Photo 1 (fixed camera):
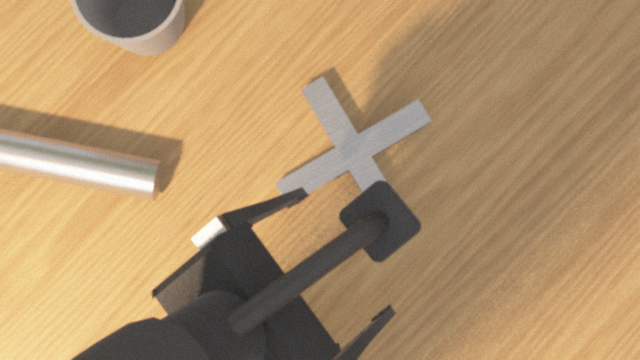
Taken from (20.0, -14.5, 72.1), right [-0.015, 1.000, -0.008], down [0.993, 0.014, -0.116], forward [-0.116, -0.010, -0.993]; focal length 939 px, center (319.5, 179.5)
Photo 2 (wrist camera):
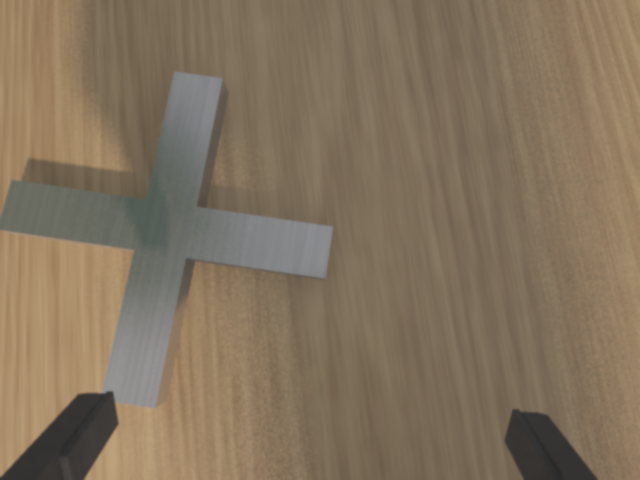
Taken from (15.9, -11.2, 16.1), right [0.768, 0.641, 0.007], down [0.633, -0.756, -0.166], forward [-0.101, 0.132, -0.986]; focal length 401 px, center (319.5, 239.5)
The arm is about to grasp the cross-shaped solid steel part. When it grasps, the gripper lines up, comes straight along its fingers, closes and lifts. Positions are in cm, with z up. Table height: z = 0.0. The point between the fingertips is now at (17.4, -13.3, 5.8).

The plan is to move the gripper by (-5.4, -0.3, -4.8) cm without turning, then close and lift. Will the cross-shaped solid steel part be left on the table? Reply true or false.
false

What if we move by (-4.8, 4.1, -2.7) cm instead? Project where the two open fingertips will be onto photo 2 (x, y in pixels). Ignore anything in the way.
(139, 192) and (423, 204)

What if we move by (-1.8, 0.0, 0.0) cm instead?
(65, 357) and (448, 374)
